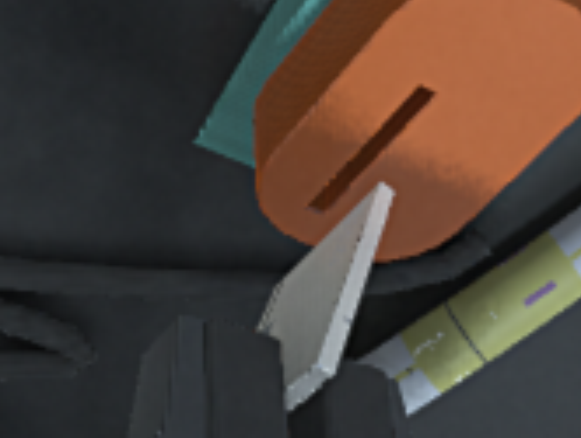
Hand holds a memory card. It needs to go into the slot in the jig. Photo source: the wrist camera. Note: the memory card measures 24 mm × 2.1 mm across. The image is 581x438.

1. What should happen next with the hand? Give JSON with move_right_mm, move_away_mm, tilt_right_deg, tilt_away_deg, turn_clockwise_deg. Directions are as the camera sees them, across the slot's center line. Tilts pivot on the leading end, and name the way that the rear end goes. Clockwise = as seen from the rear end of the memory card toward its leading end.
{"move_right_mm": 6.2, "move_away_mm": -7.6, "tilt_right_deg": 17, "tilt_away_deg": 13, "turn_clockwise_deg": 0}

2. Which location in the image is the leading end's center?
(332,240)

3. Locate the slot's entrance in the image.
(369,154)

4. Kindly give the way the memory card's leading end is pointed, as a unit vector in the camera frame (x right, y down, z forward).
[0.21, -0.43, 0.88]

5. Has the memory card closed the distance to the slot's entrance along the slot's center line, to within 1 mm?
no

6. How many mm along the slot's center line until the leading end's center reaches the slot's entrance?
7.0 mm

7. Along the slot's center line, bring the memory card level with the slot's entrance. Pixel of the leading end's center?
(327,200)
